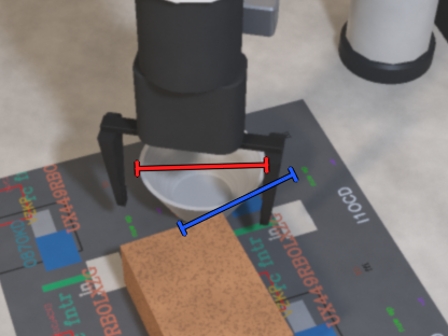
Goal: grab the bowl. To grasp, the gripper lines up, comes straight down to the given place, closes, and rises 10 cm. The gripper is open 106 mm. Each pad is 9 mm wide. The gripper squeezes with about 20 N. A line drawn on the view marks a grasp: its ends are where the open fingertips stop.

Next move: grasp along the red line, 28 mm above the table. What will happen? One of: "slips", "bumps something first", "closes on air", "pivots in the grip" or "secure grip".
secure grip
